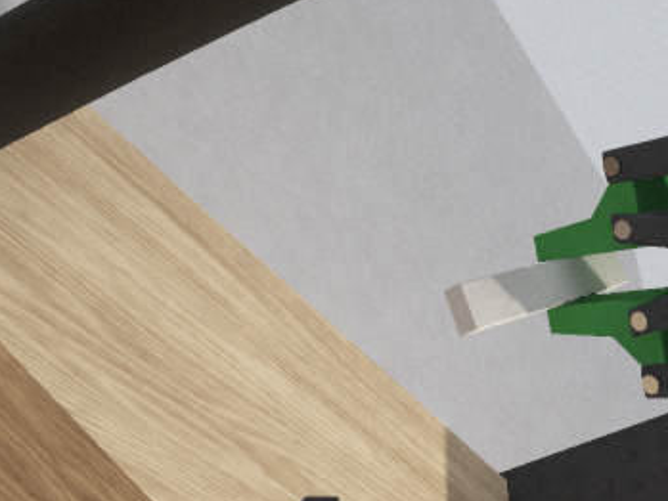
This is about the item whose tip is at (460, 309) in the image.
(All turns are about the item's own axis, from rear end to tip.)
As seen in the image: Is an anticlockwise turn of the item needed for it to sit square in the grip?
No
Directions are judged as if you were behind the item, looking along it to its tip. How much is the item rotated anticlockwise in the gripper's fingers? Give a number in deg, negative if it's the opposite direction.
-14
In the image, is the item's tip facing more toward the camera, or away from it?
Toward
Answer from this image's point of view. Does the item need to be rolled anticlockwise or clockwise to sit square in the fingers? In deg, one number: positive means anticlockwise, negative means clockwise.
-14
